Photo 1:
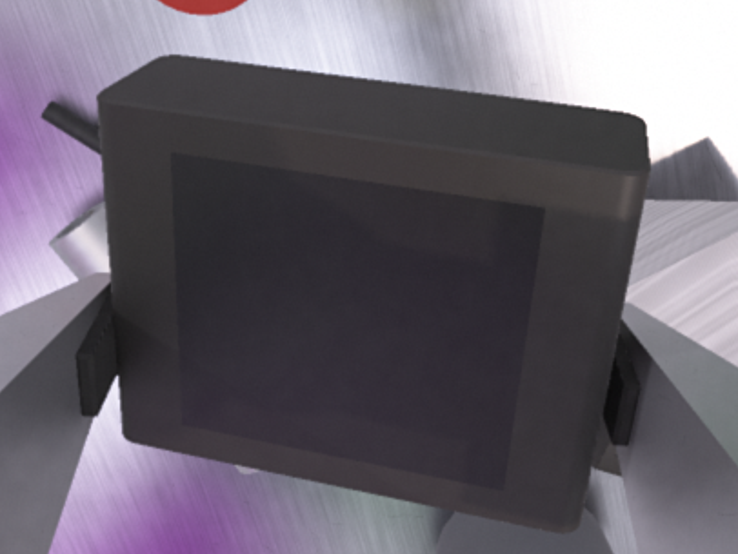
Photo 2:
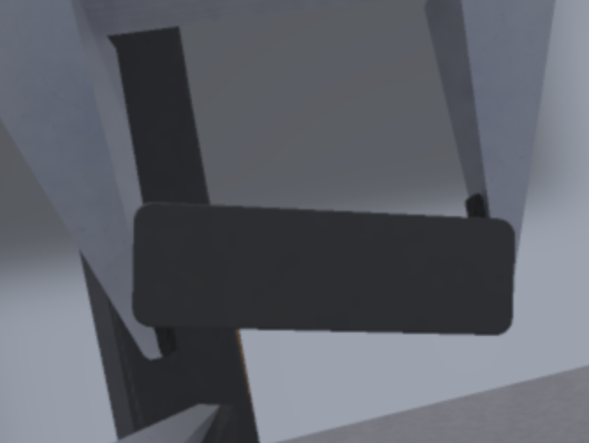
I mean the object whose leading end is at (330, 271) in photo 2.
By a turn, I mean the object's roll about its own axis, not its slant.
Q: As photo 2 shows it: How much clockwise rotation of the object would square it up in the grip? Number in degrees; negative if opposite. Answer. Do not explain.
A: -12.4

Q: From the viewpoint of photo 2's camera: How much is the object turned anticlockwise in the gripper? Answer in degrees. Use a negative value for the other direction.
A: -12.4

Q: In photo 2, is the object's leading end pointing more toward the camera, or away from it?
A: toward
